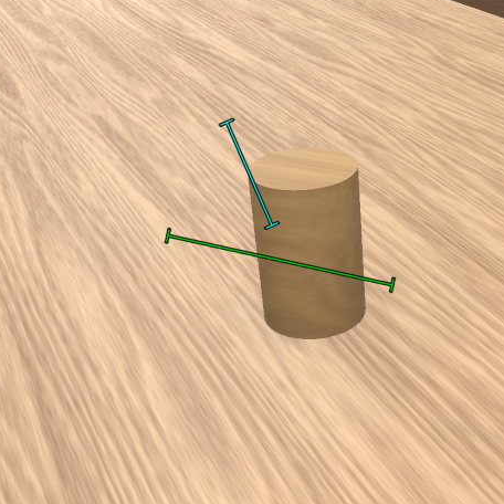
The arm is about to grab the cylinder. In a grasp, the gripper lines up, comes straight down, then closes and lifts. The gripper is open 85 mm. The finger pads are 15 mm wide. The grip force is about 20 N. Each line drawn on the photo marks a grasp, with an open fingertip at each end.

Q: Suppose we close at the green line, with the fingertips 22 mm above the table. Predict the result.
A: It's held firmly, and lifts cleanly.
